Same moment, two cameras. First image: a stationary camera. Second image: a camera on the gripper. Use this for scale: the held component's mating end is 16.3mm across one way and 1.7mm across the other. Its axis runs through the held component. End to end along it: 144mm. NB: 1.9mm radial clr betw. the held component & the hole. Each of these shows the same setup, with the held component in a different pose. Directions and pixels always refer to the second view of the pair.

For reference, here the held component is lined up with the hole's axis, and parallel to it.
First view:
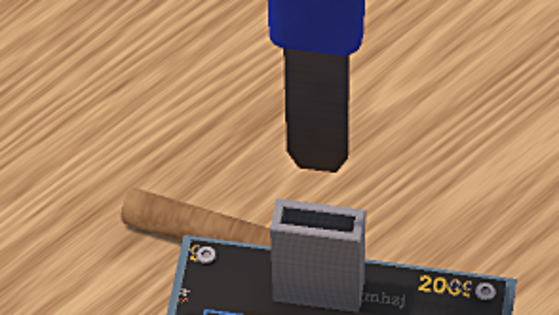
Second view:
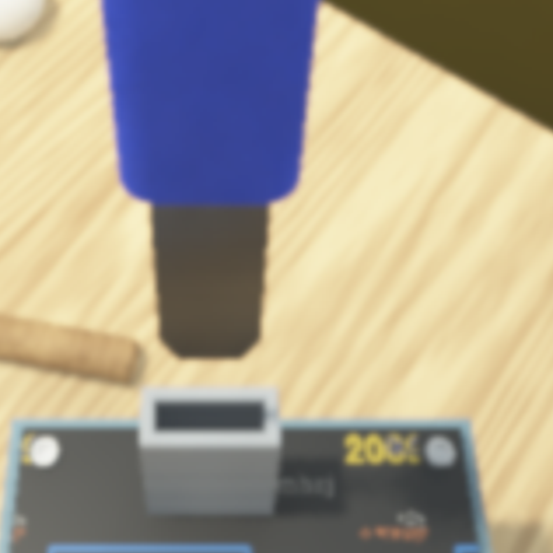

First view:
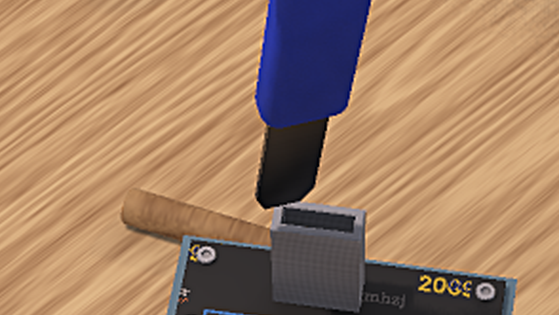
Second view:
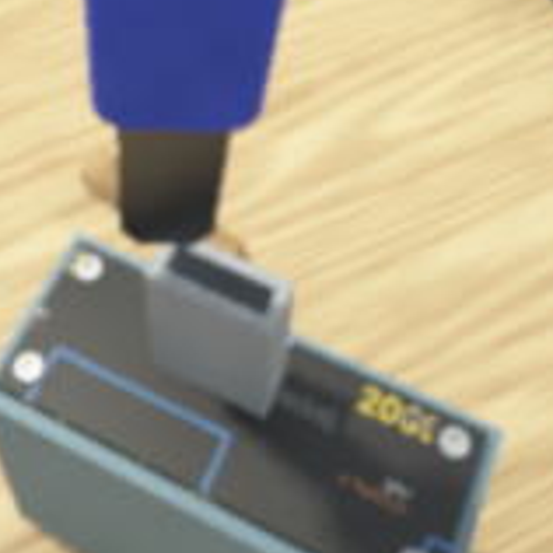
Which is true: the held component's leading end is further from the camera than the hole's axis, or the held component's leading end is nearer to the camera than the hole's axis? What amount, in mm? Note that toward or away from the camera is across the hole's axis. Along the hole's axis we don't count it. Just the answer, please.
2.4 mm further

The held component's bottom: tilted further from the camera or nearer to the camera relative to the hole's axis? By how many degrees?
9° further
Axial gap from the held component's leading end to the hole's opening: 8.9 mm

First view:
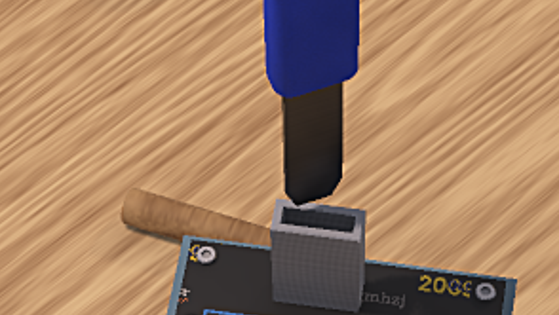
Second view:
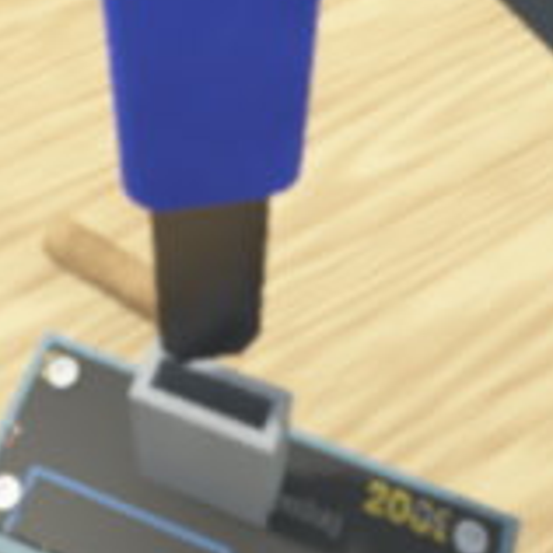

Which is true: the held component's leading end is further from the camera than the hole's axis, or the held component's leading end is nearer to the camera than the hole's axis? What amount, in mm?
4.3 mm further

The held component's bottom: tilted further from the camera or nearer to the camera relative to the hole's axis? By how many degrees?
0°
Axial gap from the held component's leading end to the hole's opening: 3.4 mm

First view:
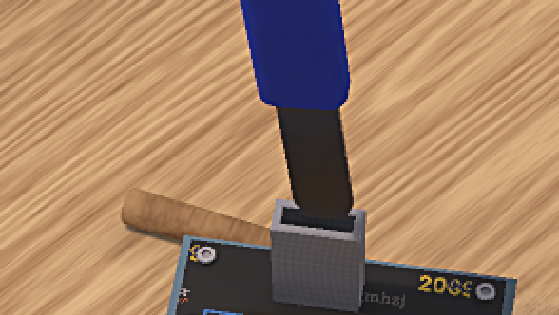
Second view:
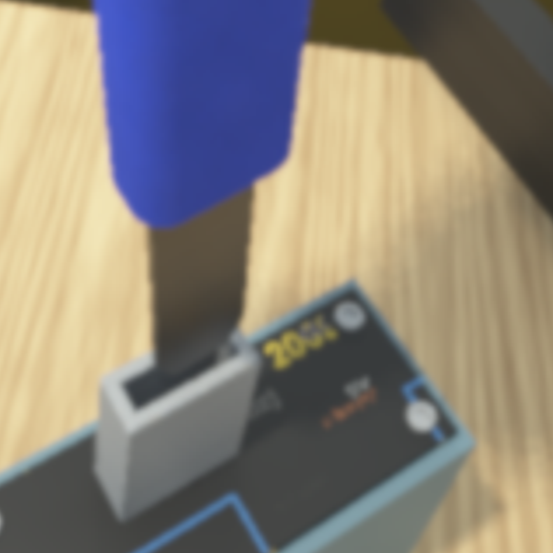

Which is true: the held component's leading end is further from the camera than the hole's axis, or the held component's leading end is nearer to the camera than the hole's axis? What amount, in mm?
0.8 mm further

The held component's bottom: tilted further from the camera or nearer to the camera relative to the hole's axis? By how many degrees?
4° further
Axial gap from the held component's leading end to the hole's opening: 3.0 mm
